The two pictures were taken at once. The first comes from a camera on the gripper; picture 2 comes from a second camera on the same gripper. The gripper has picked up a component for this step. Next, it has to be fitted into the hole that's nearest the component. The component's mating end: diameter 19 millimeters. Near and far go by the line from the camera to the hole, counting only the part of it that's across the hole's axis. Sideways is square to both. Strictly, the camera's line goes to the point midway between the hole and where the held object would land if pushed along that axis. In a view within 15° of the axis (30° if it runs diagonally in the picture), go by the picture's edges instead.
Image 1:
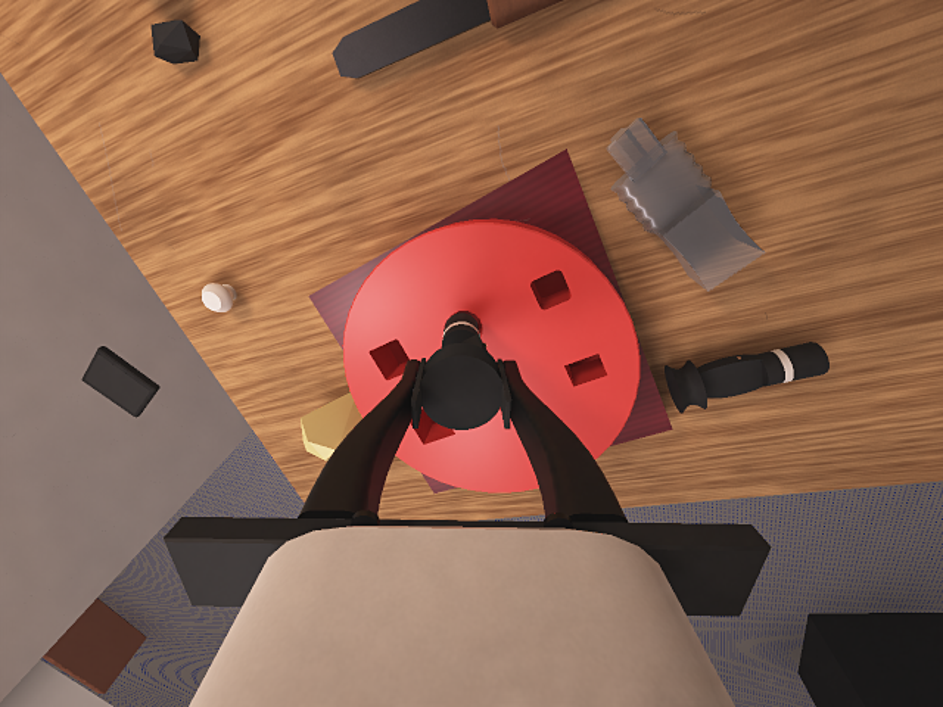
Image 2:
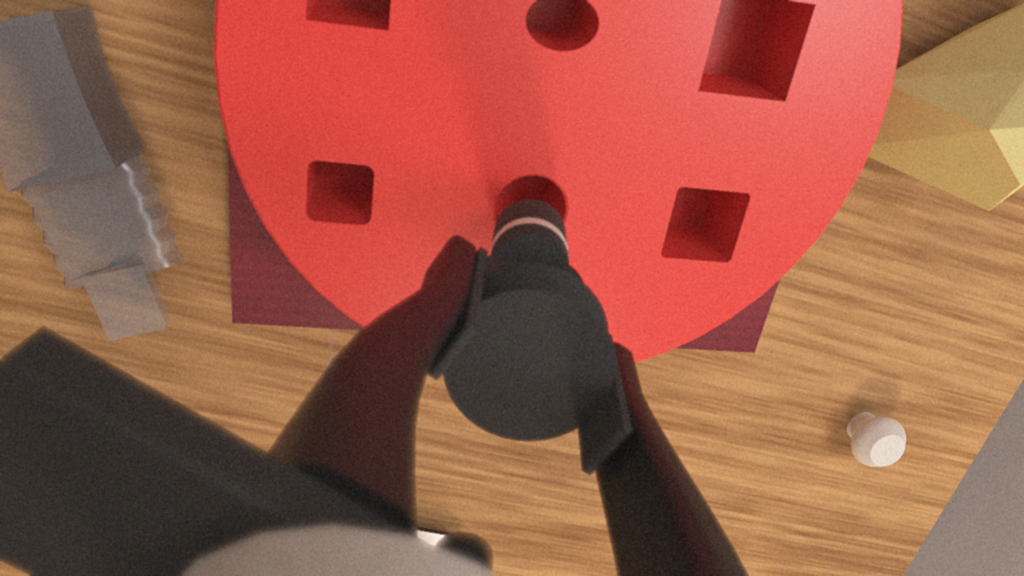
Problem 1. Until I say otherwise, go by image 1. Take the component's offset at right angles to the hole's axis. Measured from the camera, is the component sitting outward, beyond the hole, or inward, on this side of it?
Inward

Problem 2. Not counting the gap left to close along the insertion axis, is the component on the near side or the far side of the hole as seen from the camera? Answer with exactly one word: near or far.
near

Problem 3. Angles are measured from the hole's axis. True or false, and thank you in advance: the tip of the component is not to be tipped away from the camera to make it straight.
True

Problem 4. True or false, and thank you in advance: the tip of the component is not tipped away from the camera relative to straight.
False

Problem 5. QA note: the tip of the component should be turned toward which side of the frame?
Right
